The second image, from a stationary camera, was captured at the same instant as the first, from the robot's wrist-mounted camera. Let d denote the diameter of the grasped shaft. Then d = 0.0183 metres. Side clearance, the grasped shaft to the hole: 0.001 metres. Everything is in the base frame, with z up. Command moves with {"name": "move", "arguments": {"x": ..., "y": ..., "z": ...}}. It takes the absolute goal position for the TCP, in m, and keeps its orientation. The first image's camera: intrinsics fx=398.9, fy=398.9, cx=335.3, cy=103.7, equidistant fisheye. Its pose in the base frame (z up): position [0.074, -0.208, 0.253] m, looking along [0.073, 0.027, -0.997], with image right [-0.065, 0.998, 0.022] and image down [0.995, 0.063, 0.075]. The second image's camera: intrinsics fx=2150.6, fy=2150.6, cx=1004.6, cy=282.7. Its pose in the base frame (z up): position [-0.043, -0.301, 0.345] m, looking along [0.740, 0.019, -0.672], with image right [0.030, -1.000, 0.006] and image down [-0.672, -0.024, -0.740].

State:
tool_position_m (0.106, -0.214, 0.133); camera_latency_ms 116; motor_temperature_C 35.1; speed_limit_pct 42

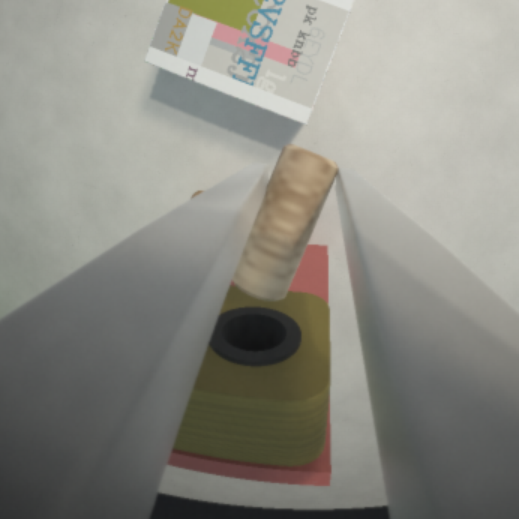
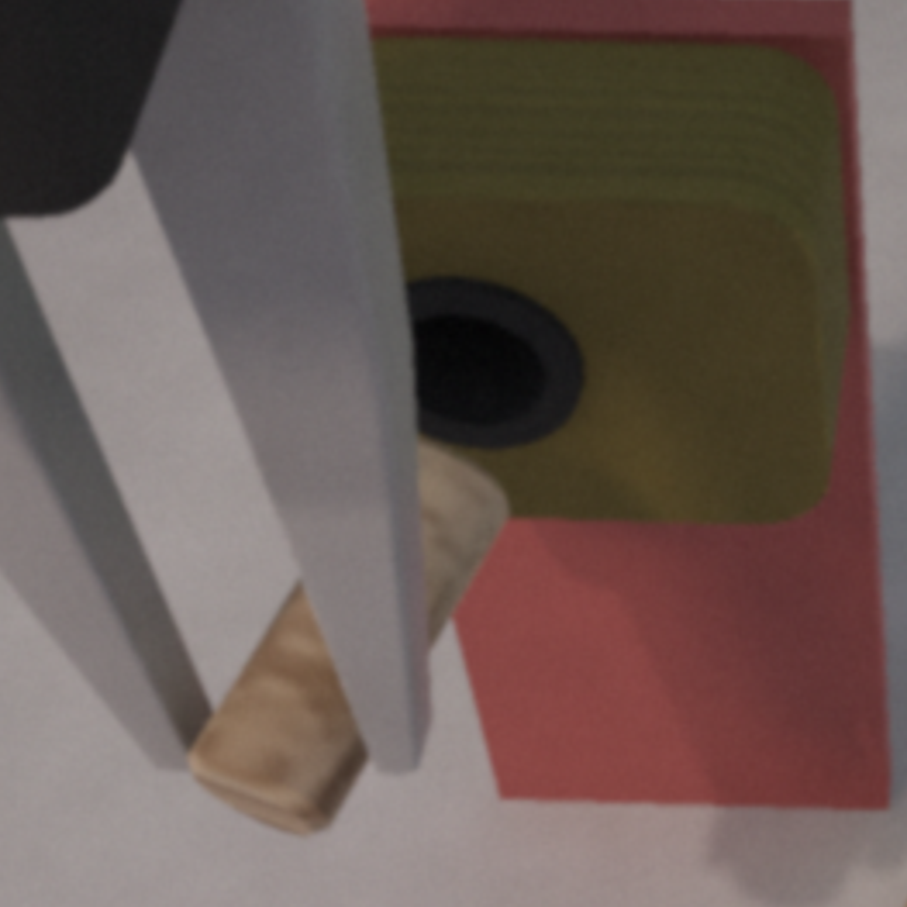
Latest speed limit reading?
42%

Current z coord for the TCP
0.133 m

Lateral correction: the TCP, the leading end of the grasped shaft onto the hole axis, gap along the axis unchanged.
{"name": "move", "arguments": {"x": 0.106, "y": -0.214, "z": 0.138}}

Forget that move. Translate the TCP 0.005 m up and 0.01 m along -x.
{"name": "move", "arguments": {"x": 0.096, "y": -0.214, "z": 0.138}}
